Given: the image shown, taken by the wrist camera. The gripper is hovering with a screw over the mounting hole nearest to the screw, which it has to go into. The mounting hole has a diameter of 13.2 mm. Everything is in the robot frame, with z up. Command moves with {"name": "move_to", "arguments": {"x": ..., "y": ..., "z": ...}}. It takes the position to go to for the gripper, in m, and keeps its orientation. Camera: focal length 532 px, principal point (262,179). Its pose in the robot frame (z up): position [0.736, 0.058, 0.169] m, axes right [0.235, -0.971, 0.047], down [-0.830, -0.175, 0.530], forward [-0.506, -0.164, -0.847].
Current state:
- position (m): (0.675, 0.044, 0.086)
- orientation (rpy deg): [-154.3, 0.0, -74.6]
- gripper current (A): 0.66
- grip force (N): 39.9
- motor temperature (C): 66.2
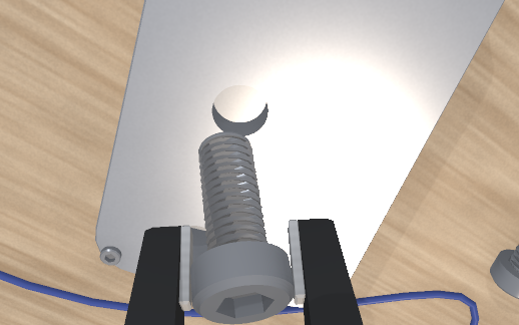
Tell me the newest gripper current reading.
0.66 A
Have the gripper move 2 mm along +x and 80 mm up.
{"name": "move_to", "arguments": {"x": 0.677, "y": 0.044, "z": 0.166}}
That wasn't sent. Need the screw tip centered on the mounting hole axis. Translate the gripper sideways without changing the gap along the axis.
{"name": "move_to", "arguments": {"x": 0.679, "y": 0.041, "z": 0.086}}
